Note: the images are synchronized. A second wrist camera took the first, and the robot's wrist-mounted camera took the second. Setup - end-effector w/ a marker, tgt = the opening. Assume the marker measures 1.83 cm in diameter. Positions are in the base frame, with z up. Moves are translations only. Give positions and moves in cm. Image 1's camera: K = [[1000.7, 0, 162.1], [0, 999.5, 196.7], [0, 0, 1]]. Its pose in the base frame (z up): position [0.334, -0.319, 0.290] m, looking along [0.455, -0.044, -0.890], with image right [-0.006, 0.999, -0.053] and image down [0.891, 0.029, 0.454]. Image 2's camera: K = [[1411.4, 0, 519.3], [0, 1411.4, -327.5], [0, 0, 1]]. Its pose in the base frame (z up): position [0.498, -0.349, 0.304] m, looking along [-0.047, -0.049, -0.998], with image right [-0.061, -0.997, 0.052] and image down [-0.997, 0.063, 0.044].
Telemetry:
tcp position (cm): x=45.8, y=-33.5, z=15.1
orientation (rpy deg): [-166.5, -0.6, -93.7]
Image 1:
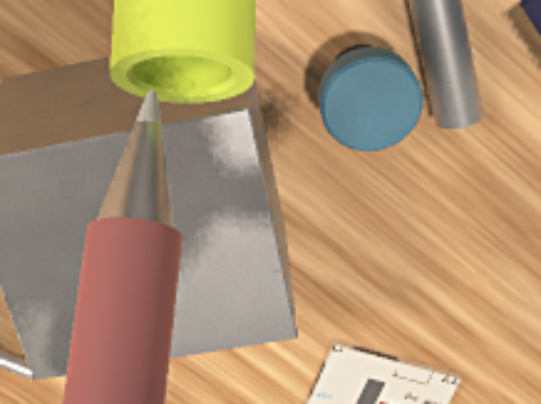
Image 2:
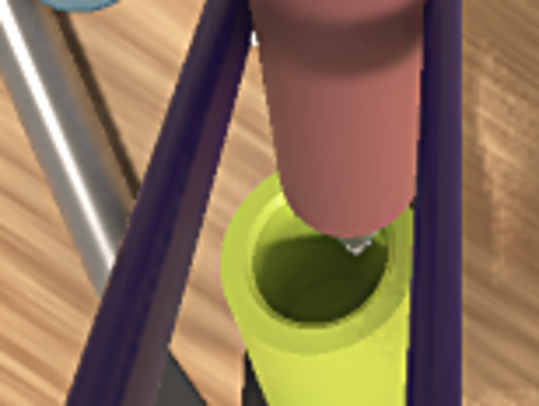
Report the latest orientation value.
[-166.5, -0.6, -93.7]
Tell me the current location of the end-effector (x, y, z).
x=45.8, y=-33.5, z=15.1
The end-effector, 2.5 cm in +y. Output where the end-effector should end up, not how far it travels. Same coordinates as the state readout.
x=45.8, y=-31.0, z=15.1
